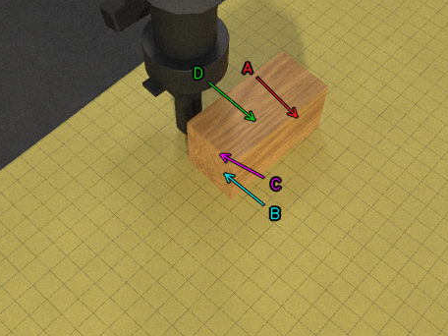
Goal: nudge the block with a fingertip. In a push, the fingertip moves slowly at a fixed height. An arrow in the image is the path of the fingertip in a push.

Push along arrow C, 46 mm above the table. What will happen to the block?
It slides, and turns clockwise by about 25° (seen from above).

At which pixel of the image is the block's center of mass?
(257, 124)

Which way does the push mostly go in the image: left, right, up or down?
left

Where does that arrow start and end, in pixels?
From (263, 177) to (220, 154)
